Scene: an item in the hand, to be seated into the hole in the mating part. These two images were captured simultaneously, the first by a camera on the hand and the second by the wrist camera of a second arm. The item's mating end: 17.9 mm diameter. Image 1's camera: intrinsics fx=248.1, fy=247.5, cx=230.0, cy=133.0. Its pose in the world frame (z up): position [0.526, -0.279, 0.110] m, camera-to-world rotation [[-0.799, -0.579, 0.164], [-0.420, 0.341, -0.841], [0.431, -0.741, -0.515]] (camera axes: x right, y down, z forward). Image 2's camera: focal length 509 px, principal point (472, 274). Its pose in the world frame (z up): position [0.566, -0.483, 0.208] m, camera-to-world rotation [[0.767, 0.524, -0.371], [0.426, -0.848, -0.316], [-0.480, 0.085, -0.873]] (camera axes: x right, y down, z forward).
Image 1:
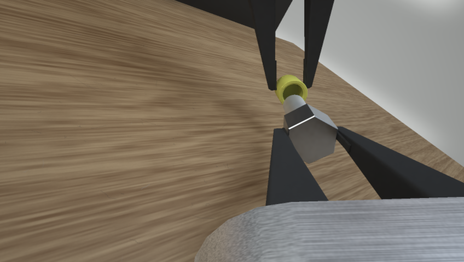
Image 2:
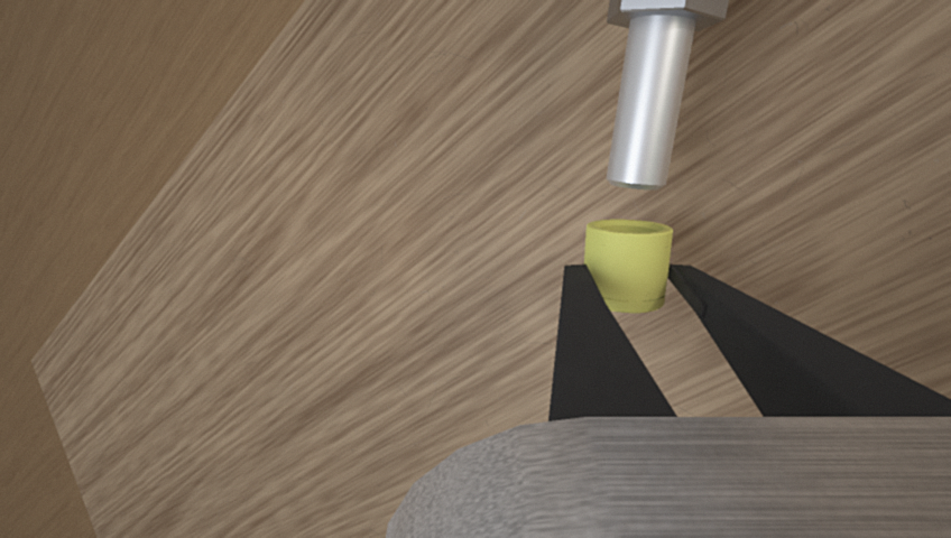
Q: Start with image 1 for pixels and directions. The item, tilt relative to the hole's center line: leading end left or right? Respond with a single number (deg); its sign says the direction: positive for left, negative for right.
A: -4
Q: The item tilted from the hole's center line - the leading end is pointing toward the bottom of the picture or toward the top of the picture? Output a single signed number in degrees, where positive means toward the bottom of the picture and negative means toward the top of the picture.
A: 0
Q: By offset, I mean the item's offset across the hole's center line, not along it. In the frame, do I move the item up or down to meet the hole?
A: up
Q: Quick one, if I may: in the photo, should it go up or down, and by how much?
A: Up, 5.4 mm
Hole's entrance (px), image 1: (293, 94)
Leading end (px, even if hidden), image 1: (293, 104)
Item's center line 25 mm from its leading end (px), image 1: (298, 114)
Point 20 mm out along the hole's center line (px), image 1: (299, 101)
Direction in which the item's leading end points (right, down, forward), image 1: [0.07, -0.42, 0.90]
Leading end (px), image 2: (634, 186)
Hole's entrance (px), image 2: (628, 226)
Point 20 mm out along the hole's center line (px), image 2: (634, 159)
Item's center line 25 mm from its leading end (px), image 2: (648, 102)
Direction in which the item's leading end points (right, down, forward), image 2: [-0.08, 0.96, 0.28]
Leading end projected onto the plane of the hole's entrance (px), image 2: (631, 223)
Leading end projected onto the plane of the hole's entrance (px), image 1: (290, 100)
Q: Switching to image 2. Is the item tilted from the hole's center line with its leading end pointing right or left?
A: Left
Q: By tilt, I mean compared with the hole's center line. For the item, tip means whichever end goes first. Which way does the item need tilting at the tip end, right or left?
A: Right
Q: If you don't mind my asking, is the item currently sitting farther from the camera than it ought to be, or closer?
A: farther
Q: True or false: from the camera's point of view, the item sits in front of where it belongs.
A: False
